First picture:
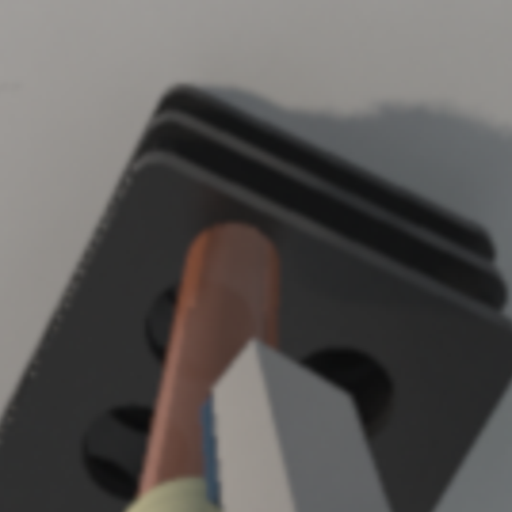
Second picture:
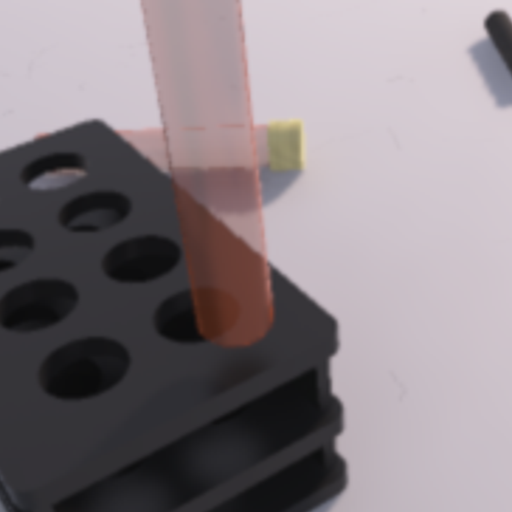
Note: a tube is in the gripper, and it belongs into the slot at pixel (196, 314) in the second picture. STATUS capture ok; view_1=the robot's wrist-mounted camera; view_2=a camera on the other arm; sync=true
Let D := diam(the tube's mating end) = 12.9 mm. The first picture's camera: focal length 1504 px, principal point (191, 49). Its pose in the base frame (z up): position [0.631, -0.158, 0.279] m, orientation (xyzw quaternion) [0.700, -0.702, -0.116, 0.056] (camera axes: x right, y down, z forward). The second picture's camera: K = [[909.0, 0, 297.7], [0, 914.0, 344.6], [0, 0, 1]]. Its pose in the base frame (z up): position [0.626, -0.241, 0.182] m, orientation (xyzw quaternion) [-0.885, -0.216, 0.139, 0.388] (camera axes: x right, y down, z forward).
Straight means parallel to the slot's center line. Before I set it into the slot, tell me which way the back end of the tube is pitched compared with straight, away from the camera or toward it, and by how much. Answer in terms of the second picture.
Toward the camera by 2°

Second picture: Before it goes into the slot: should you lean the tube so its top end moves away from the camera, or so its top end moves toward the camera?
away

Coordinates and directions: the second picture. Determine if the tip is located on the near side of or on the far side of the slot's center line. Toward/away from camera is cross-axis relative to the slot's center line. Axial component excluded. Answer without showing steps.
Near side

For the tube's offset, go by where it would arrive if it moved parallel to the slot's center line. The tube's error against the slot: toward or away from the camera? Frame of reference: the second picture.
Toward

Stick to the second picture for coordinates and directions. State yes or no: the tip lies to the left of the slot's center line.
No
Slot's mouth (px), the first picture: (200, 330)
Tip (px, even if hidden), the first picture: (233, 264)
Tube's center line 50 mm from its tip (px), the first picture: (214, 426)
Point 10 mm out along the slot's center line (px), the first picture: (194, 360)
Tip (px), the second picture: (236, 323)
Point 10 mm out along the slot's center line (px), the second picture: (187, 271)
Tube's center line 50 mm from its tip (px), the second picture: (197, 45)
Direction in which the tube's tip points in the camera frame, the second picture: [0.06, 0.73, 0.68]
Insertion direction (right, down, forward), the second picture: [0.08, 0.75, 0.66]
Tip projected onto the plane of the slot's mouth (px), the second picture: (240, 351)
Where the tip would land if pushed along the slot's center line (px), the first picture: (235, 248)
